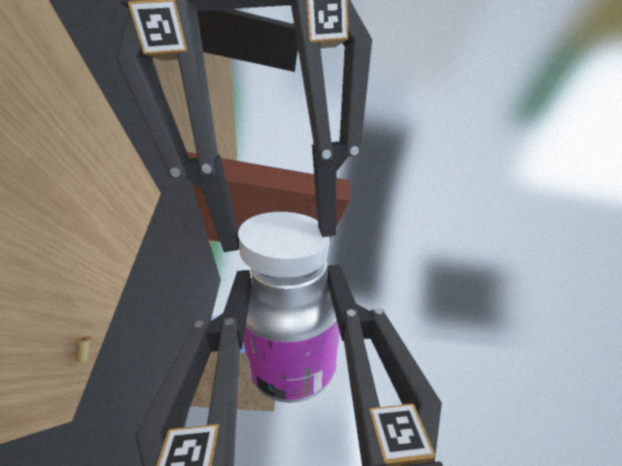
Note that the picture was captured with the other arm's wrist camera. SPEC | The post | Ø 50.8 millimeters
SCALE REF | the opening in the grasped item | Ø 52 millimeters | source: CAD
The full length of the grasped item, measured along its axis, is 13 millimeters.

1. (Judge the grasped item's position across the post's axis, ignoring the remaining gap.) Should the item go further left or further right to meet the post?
right
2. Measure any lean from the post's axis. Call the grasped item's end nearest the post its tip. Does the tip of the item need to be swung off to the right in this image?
Yes.
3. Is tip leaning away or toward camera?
away
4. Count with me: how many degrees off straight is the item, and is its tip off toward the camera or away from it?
2 degrees, away from the camera.
